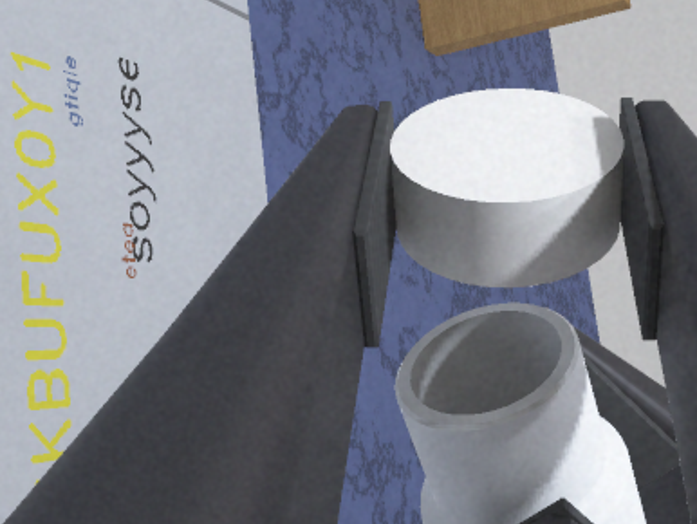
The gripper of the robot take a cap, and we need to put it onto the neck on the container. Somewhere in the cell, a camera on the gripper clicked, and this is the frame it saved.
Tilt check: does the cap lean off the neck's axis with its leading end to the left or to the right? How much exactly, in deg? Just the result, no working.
12 deg left
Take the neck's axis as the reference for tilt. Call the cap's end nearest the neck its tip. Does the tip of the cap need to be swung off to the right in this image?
Yes.
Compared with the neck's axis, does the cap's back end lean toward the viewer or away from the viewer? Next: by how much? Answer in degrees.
4 deg toward
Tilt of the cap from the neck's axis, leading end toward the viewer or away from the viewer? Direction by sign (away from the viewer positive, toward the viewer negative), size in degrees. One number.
4
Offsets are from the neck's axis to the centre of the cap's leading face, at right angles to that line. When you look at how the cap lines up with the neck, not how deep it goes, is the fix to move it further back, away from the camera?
No
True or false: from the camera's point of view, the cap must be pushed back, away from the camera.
False
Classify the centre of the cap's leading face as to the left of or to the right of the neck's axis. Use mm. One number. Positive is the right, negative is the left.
8.8
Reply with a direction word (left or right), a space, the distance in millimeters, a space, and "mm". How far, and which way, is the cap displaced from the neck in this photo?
right 8.8 mm
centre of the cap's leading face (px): [508, 221]
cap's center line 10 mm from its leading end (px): [507, 161]
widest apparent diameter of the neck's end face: 184 px
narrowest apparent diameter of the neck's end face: 111 px
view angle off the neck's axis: 53 deg
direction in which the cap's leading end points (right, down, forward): [0.00, 0.87, 0.49]
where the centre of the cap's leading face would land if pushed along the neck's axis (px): [531, 299]
